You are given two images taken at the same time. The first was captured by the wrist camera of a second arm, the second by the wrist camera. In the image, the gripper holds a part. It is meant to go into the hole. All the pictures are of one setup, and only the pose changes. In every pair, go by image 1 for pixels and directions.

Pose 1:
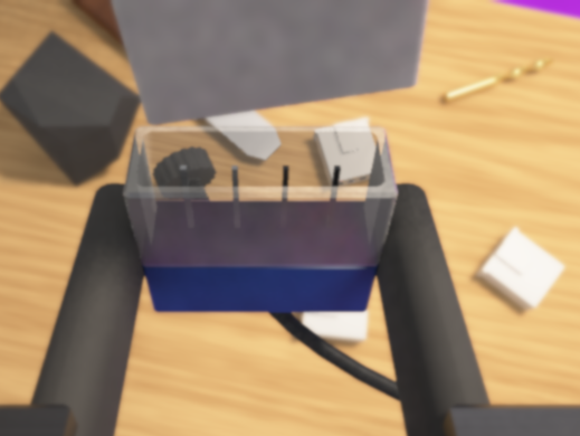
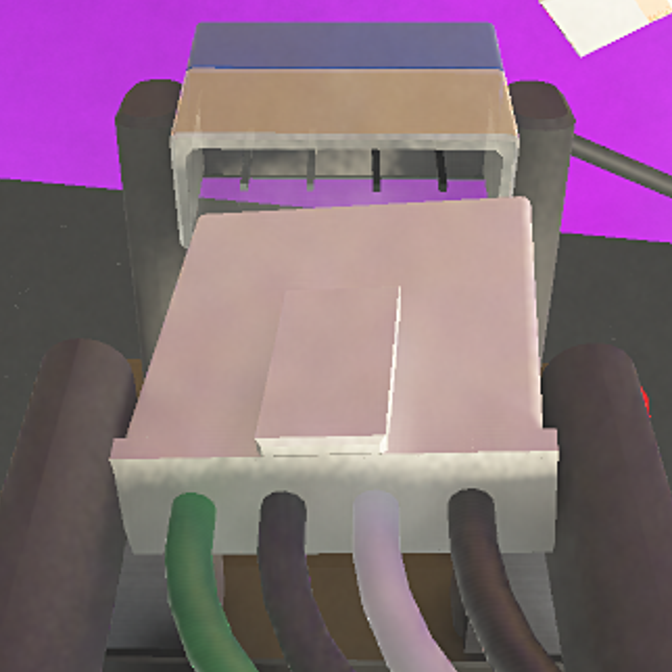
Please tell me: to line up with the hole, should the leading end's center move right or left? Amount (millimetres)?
left, 2 mm
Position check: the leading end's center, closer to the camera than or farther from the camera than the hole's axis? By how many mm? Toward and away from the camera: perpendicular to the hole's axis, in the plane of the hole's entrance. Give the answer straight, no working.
farther, 1 mm
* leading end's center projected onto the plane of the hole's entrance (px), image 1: (275, 153)

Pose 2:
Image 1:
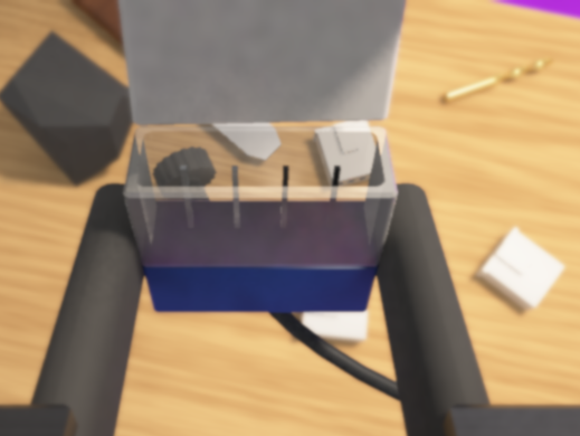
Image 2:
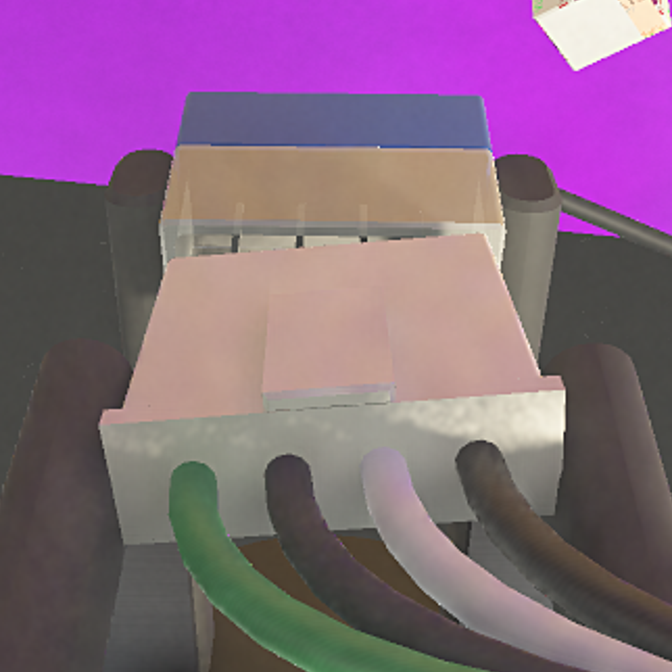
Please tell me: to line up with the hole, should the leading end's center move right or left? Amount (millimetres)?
0 mm
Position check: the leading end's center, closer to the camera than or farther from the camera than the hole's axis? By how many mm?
farther, 2 mm
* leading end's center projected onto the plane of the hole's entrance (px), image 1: (259, 143)

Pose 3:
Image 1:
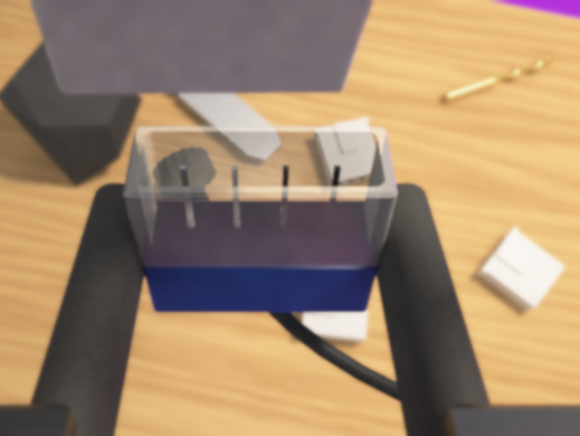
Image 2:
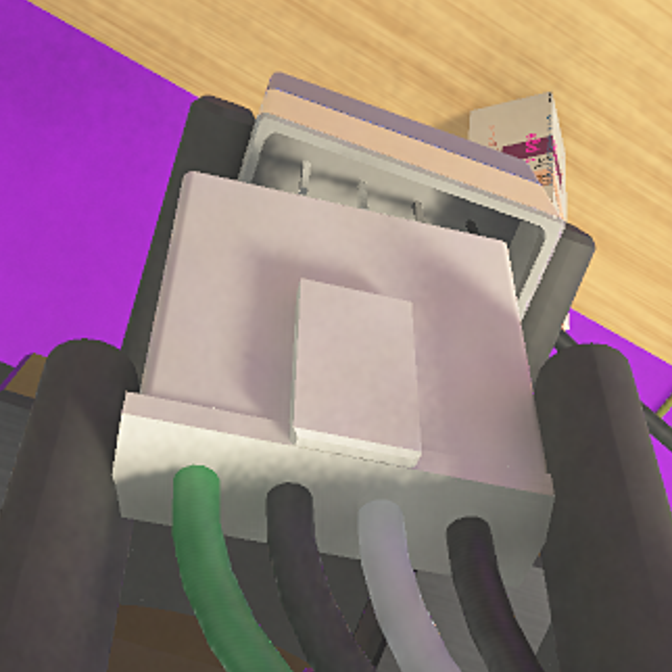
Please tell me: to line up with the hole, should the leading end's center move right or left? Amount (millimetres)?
right, 5 mm
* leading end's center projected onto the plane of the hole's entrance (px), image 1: (212, 157)

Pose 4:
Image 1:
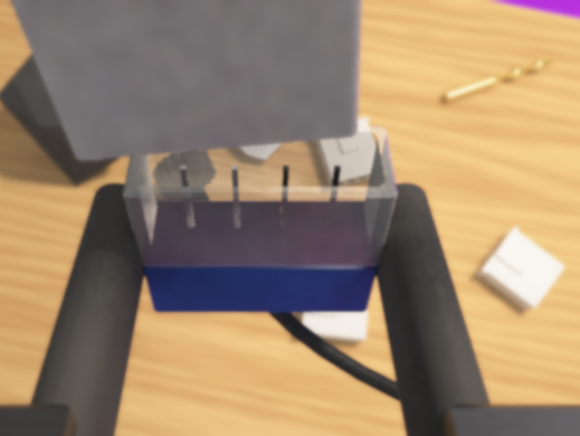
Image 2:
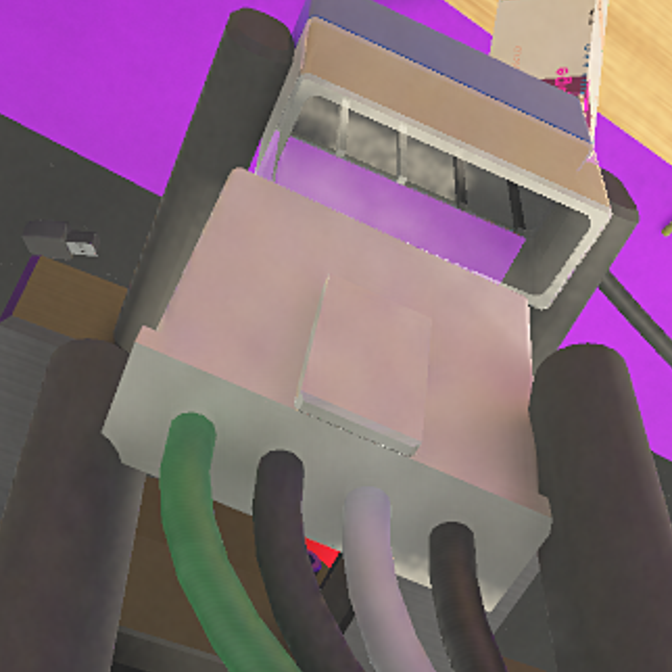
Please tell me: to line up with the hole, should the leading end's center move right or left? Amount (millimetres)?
right, 5 mm
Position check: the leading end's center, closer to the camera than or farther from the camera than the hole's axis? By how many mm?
closer, 4 mm
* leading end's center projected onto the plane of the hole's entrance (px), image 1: (221, 185)

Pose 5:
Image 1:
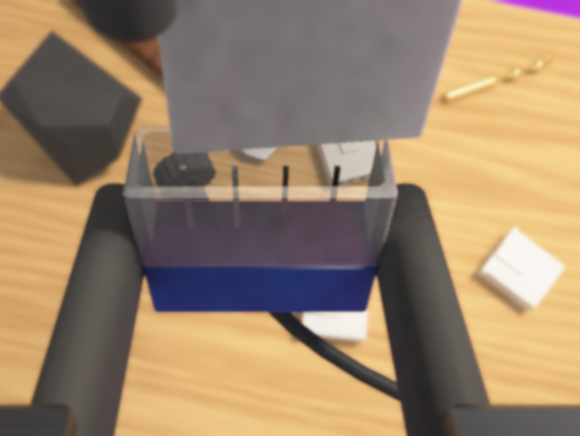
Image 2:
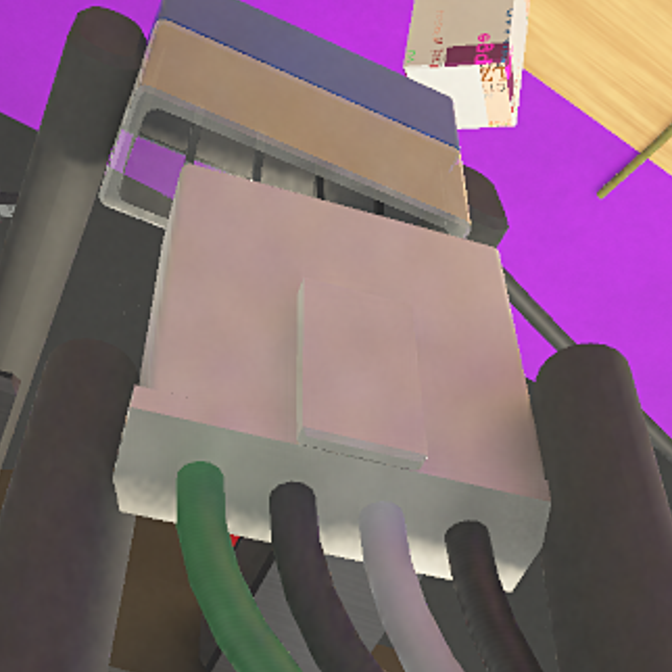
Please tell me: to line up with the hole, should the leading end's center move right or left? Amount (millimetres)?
left, 4 mm
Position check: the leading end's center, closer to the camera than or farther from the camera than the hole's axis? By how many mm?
farther, 1 mm
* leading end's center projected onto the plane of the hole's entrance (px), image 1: (292, 150)
